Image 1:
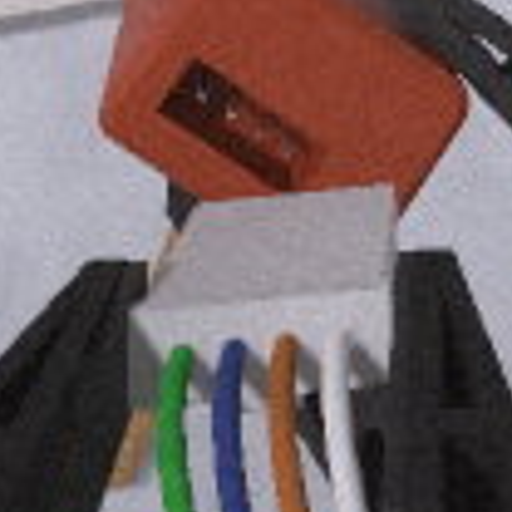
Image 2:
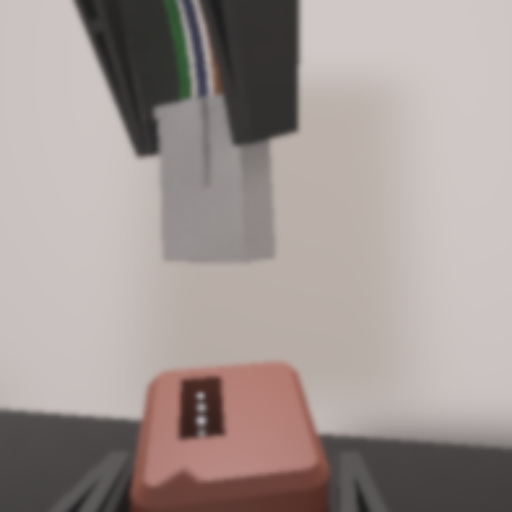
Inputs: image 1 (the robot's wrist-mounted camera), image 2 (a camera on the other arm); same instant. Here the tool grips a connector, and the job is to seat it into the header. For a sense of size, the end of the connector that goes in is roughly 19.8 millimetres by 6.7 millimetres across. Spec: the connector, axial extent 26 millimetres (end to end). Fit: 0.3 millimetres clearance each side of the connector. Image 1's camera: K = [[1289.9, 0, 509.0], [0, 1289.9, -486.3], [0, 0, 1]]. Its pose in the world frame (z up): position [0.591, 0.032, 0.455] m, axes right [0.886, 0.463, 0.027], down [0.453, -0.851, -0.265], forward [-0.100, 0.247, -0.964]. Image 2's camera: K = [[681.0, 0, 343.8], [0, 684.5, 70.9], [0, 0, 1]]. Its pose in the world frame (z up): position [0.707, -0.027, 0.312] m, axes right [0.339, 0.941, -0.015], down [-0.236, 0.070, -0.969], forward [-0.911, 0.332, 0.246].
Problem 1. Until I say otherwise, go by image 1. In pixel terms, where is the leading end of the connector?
(298, 228)
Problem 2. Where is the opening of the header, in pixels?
(244, 130)
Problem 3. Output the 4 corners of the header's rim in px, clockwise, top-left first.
(194, 55), (332, 149), (294, 203), (155, 110)
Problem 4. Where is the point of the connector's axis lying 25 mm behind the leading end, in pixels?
(262, 343)
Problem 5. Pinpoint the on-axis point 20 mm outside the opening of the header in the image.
(249, 203)
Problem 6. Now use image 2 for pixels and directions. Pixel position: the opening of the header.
(201, 405)
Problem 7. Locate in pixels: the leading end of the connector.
(217, 259)
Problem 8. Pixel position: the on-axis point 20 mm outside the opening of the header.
(202, 286)
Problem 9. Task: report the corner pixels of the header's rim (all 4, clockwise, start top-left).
(180, 378), (221, 375), (225, 435), (177, 440)
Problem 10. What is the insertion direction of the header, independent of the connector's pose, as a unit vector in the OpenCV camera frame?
[-0.01, 1.00, 0.02]
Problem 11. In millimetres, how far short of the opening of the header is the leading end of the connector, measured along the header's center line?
26 mm
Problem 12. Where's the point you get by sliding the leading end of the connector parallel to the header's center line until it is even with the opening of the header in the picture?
(216, 415)
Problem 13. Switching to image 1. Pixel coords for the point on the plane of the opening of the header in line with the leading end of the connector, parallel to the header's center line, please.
(284, 130)
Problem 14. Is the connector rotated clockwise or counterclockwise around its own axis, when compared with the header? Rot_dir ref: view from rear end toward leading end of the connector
counterclockwise
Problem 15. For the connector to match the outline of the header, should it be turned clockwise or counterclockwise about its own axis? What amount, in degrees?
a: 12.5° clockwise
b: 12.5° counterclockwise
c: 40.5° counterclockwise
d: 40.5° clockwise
d
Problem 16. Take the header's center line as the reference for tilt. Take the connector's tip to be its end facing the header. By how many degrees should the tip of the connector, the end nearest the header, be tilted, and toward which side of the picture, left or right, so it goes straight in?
9.6° to the left
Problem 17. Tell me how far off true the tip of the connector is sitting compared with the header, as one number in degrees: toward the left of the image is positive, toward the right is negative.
-9.6°
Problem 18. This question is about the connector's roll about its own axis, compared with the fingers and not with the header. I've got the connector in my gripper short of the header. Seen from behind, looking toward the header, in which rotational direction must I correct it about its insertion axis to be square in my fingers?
Clockwise
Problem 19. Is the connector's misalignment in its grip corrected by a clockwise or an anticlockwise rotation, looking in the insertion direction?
Clockwise
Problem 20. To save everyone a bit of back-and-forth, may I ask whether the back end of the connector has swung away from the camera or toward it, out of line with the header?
Toward
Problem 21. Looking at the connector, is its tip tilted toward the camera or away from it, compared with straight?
away
